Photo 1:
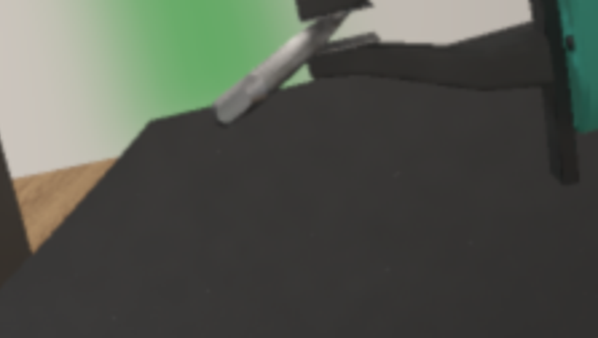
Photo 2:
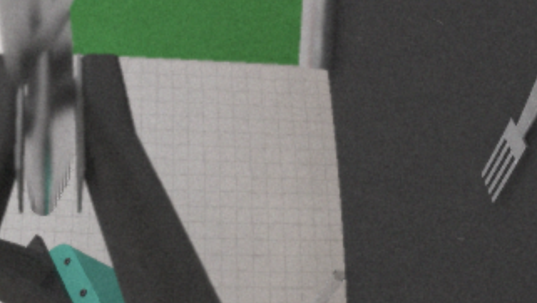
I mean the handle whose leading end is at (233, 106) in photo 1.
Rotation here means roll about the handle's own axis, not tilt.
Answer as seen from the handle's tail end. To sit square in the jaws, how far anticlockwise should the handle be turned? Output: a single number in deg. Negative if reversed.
+28

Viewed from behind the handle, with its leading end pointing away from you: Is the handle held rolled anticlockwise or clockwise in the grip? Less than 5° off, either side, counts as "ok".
Clockwise

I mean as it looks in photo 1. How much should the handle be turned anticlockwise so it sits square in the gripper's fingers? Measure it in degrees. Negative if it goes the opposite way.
-28

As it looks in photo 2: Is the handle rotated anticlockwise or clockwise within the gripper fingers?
Clockwise
